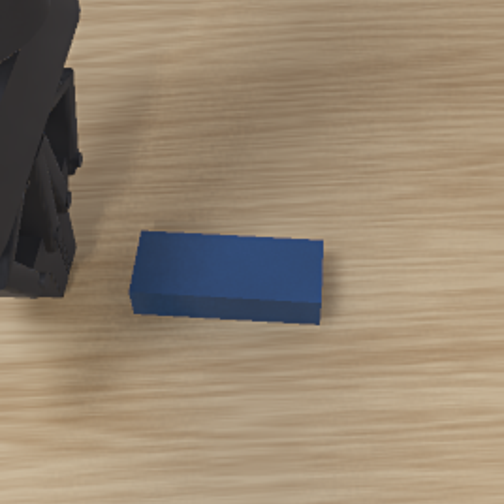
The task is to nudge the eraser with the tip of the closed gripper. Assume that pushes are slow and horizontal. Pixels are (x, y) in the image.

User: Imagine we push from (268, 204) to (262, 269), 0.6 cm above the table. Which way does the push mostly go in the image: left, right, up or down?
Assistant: down

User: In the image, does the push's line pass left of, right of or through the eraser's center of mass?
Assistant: Right of it

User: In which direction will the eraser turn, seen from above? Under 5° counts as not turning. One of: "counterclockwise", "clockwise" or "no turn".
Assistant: clockwise
